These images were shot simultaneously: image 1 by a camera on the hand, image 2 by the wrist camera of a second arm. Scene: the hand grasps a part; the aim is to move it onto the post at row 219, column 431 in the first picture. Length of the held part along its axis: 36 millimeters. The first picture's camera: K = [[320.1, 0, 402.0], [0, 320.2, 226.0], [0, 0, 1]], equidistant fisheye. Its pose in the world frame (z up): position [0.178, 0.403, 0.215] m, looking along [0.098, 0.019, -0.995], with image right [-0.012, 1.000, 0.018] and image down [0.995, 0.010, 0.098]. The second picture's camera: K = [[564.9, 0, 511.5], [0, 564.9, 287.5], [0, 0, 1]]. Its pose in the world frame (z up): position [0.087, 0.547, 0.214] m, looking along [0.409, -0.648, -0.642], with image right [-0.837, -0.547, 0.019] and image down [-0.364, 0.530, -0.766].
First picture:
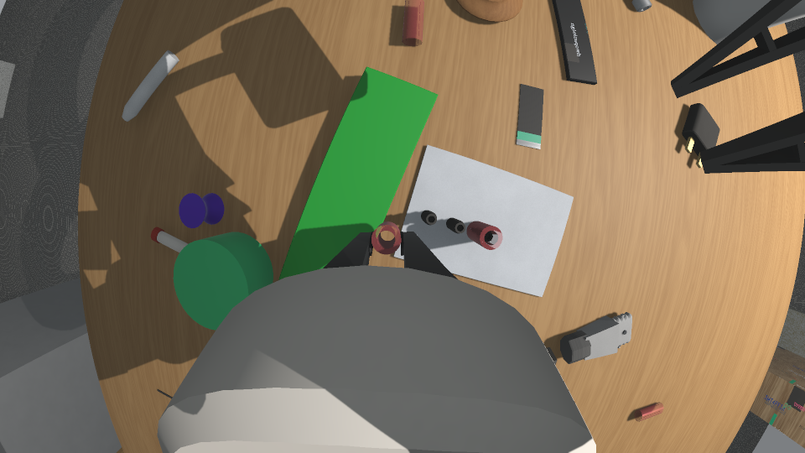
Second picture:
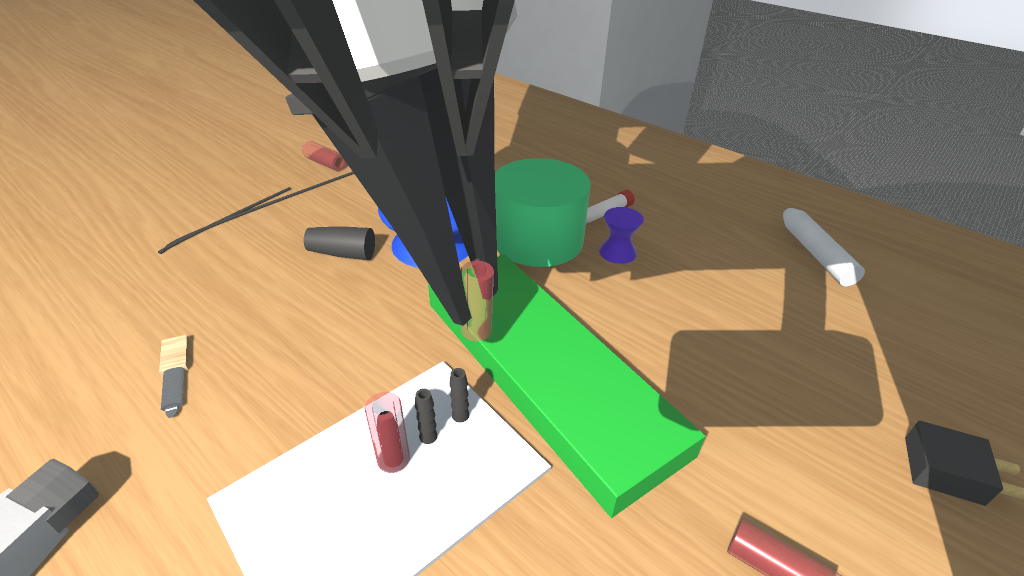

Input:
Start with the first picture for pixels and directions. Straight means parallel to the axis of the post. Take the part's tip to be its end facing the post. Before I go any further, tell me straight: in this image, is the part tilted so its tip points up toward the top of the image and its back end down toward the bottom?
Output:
No
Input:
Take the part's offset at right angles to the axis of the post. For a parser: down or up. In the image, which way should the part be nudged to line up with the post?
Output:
up
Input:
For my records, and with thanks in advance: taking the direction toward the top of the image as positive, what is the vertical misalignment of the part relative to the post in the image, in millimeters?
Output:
-8.2 mm
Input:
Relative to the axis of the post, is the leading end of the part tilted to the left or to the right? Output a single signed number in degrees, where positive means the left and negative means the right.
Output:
0
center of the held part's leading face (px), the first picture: (387, 233)
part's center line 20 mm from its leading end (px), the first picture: (387, 236)
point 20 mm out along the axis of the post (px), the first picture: (435, 222)
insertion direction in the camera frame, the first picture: [-0.02, -0.10, 1.00]
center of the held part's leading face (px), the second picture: (476, 330)
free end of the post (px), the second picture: (458, 373)
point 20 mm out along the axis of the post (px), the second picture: (455, 340)
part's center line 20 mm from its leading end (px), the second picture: (476, 298)
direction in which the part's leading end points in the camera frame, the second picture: [-0.05, 0.75, 0.66]
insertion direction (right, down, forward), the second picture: [-0.02, 0.77, 0.64]
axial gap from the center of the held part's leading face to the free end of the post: 0.4 mm
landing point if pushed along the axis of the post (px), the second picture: (476, 331)
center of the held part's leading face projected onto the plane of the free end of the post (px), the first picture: (387, 233)
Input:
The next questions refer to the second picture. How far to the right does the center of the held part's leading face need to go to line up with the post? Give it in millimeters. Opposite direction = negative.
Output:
-9.0
